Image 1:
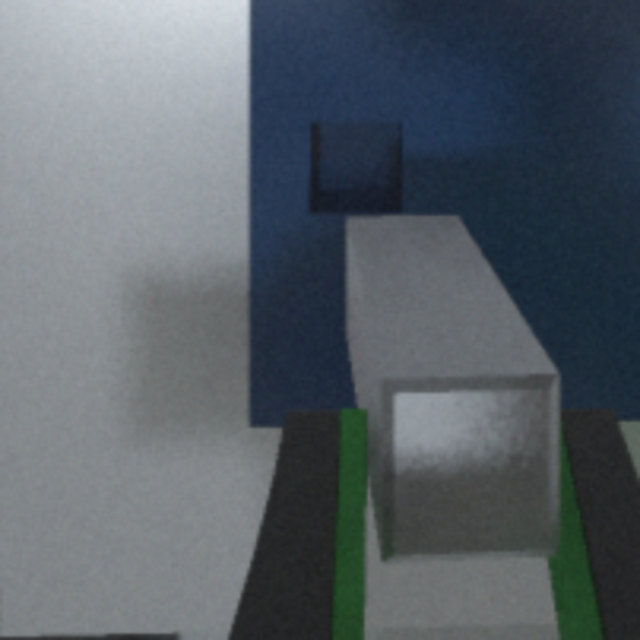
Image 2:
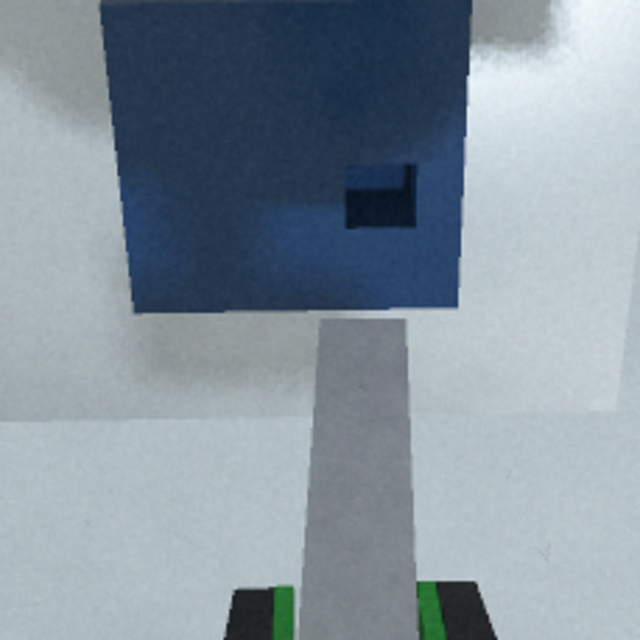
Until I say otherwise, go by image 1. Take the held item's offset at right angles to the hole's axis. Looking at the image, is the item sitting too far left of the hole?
No
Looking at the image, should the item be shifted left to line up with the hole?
Yes
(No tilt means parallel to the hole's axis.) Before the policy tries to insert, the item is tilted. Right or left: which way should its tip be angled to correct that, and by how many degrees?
Right, 3 degrees
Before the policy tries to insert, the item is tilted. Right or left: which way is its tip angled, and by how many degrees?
Left, 3 degrees
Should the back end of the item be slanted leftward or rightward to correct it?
It should be slanted leftward.
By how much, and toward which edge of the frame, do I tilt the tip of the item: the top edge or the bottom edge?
5° toward the top edge
